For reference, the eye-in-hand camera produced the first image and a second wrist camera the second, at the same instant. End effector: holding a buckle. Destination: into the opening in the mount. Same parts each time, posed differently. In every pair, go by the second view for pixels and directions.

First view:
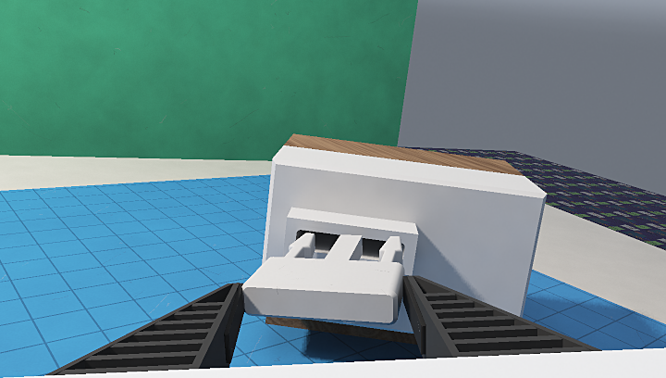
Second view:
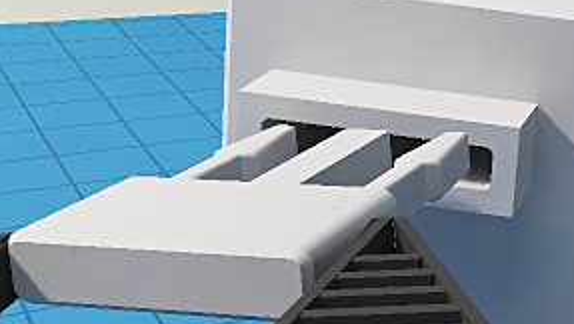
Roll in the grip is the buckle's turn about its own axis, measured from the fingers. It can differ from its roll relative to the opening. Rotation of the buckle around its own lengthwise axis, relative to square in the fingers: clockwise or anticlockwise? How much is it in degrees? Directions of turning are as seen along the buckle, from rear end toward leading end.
0°
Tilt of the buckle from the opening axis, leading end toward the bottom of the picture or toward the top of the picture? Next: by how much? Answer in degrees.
down, 1°
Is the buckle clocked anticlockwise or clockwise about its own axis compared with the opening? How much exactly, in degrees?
anticlockwise, 9°
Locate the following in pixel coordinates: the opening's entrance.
[375, 154]

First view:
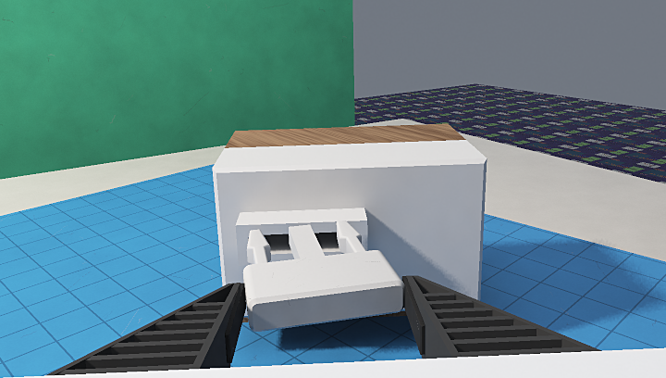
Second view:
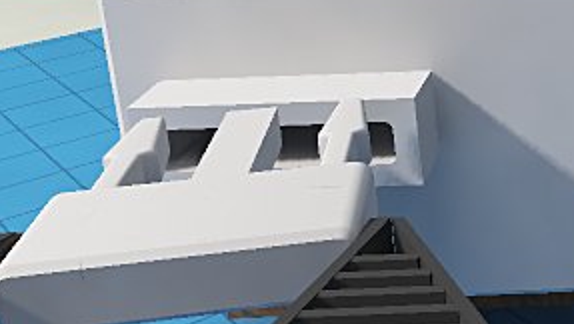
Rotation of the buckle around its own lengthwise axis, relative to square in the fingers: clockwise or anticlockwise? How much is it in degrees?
0°
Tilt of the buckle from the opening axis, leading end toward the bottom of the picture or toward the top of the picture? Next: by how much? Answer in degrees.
down, 1°
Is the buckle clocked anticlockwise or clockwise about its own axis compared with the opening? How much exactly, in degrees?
0°
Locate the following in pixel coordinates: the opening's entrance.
[276, 147]

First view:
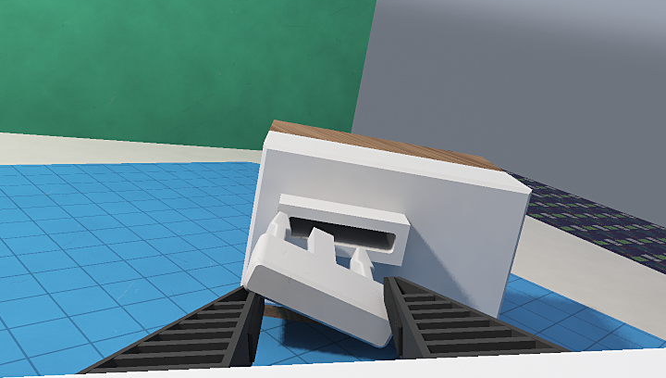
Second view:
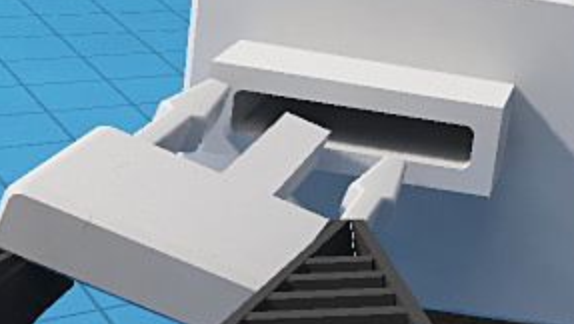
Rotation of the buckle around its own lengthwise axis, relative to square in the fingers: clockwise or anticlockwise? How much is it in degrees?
clockwise, 28°
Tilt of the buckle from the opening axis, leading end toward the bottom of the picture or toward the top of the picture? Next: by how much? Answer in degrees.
0°
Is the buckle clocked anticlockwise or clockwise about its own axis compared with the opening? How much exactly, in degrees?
clockwise, 15°
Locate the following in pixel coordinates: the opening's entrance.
[352, 129]

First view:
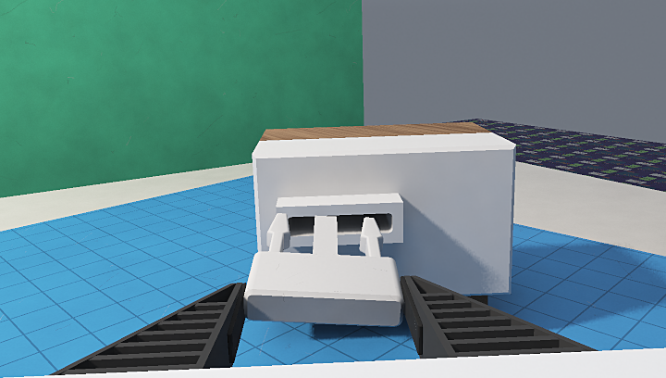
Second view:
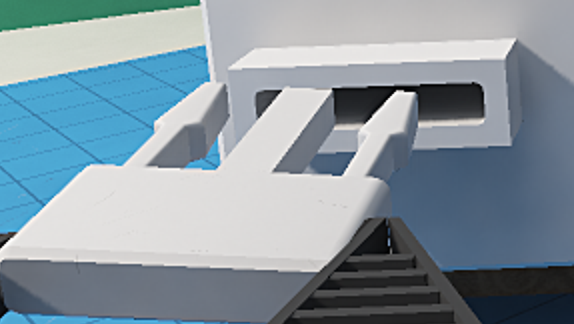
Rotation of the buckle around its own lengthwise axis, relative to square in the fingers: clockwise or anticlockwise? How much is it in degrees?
clockwise, 5°
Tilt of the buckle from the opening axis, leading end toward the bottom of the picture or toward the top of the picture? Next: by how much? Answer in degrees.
up, 8°
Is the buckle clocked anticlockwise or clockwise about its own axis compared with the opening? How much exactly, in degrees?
clockwise, 5°
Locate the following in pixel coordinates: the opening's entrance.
[370, 107]
